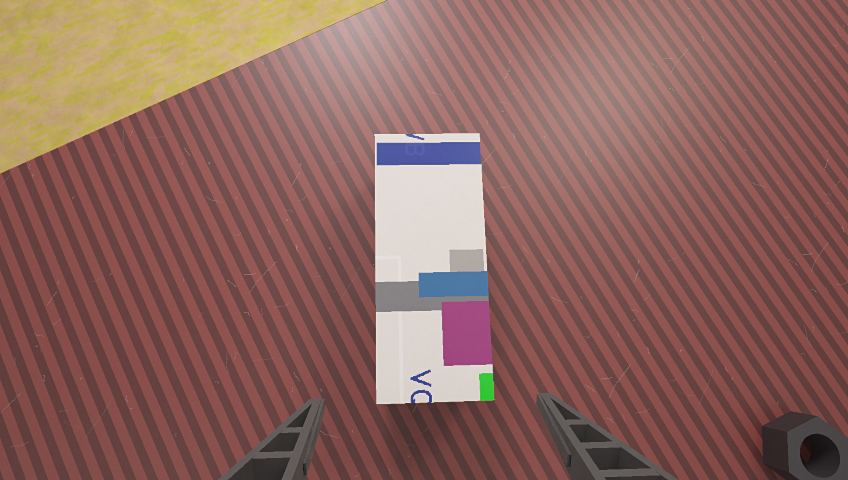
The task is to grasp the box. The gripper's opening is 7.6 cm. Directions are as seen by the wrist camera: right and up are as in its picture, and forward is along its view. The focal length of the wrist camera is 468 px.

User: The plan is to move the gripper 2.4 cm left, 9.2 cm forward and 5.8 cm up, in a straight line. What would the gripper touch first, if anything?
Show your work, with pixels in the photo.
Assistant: Path of the gripper's tip: [431, 401] to [385, 239]
Height above the table: 13.0 cm to 5.2 cm
After 9.6 cm, a finger hits the box at [468, 257].
Answer: The box

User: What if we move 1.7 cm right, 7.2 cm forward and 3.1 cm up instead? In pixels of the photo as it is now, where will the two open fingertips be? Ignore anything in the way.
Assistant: [388, 292] and [536, 290]

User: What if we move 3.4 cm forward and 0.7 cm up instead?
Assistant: [341, 359] and [517, 355]
